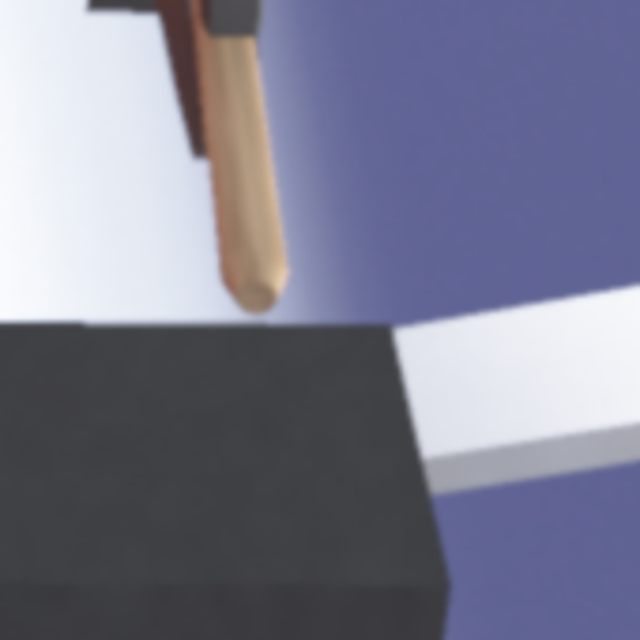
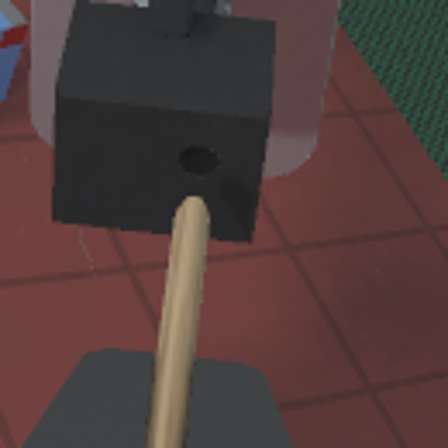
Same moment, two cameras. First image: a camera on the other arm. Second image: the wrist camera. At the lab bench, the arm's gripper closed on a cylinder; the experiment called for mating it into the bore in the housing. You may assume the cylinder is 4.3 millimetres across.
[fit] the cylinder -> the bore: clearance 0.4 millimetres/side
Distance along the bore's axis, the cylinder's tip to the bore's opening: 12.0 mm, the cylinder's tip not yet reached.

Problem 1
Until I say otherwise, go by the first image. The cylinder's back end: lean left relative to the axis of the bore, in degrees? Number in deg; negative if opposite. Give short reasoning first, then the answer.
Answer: Leading end at (256, 298)
20 mm back along its center line: (234, 115)
If it were straight, that would be at (229, 112)
The difference has a component of 4.5 px right
At about 14.37 px/mm, that's 4.5 / 14.37 = 0.3 mm
Its back end leans asin(0.3 / 20) = 1° that way, so its leading end points left
Answer: -1
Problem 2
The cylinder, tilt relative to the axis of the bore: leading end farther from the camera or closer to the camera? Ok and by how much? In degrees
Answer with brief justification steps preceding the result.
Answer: Leading end at (256, 298)
20 mm back along its center line: (234, 115)
If it were straight, that would be at (229, 112)
The difference has a component of 3.1 px farther from the camera
At about 12.0 px/mm, that's 3.1 / 12.0 = 0.3 mm
Its back end leans asin(0.3 / 20) = 1° that way, so its leading end points closer to the camera
Answer: 1 deg closer
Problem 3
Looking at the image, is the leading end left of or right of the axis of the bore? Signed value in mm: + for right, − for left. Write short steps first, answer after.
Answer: Leading end at (256, 298), bore at (213, 432)
Gap along the axis ≈ 12.0 mm
Pushed straight in, it lands at (276, 433)
Its miss has a component of 62.5 px right
Scale that way ≈ 17.51 px/mm
Offset = 62.5 / 17.51 = 3.6 mm
Answer: +3.6
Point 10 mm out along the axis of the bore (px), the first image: (200, 317)
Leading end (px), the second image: (194, 204)
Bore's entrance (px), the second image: (198, 161)
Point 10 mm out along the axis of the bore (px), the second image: (193, 214)
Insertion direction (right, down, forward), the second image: [0.07, -0.58, 0.81]
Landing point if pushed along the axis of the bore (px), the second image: (200, 140)
